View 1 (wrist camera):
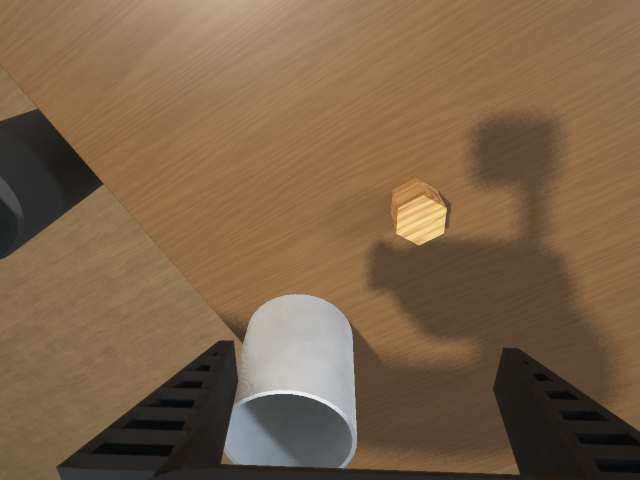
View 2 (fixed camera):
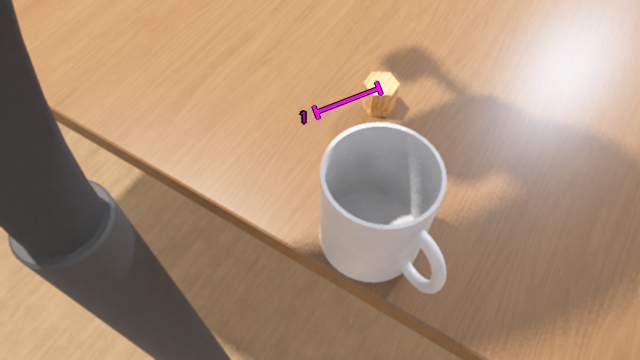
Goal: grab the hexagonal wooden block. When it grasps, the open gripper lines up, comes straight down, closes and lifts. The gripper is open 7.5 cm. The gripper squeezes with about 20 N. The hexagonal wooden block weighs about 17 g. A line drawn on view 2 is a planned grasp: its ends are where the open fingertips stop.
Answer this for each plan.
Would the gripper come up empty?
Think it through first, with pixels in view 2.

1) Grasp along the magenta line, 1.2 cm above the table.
Open fingertips: (316, 112) and (378, 88)
Way in: a finger hits the hexagonal wooden block at (387, 78).
Answer: Yes
